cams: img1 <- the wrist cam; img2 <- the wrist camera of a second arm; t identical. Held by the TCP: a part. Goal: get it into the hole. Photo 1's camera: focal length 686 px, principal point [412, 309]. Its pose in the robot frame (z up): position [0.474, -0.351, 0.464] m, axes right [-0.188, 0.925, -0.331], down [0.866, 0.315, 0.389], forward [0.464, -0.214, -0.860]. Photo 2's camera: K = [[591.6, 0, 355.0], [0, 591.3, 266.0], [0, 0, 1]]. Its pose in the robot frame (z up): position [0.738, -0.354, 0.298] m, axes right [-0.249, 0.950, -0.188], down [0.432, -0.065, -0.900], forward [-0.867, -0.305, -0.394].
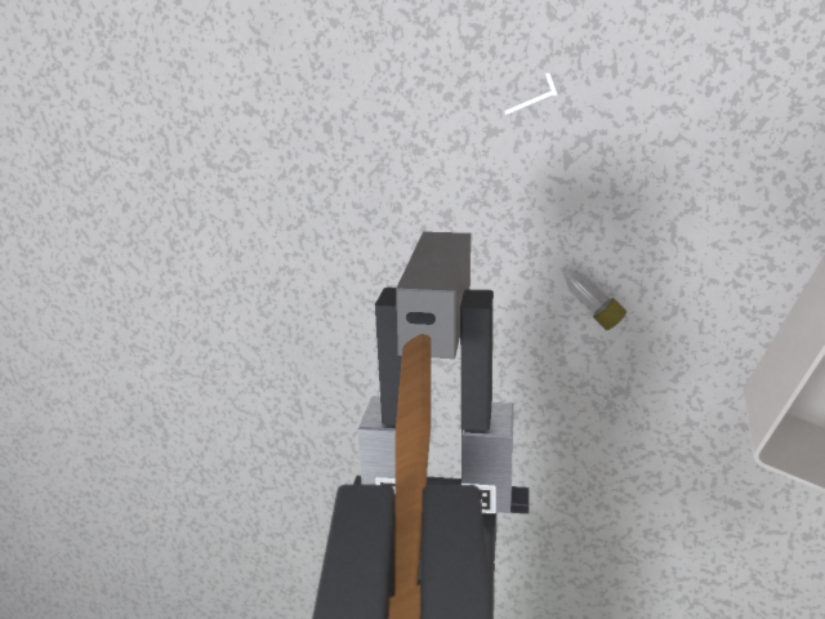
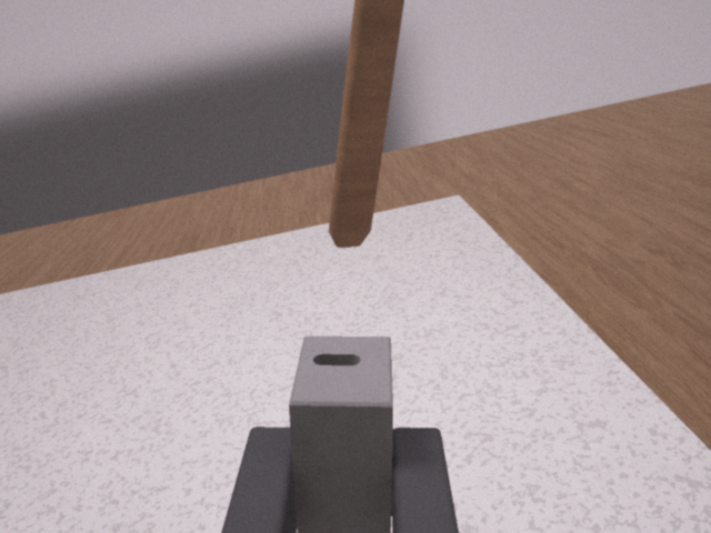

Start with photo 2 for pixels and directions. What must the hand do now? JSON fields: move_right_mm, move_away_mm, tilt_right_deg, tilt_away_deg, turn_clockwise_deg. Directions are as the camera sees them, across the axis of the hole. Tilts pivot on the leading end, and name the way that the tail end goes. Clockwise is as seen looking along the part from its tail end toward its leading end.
{"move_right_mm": -3.6, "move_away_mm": -5.2, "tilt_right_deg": -8, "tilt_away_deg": 0, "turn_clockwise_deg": 31}
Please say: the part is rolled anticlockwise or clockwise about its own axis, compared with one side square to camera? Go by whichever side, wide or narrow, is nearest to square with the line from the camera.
Anticlockwise
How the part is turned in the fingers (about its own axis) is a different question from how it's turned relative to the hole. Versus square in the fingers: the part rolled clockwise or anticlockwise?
Anticlockwise
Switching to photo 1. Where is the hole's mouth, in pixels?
[420, 318]
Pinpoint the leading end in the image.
[416, 339]
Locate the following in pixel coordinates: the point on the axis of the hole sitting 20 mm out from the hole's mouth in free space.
[413, 339]
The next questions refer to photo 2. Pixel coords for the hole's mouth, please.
[336, 359]
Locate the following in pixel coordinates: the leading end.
[348, 245]
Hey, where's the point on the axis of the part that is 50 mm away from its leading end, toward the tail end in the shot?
[374, 37]
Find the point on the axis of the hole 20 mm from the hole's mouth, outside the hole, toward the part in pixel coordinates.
[335, 293]
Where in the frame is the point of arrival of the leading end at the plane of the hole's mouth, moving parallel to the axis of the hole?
[349, 349]
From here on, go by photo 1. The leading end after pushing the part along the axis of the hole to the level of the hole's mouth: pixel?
[428, 307]
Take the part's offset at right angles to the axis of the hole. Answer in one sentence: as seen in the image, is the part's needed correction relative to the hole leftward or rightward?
Its needed correction is leftward.
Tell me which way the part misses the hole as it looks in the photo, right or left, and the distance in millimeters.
Right, 1 millimeter
